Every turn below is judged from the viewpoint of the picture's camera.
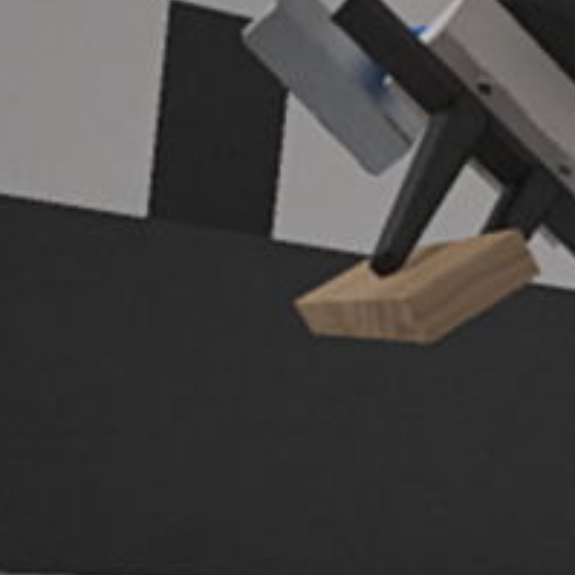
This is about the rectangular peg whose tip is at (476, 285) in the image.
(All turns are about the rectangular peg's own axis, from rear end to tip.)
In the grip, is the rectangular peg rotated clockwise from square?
Yes
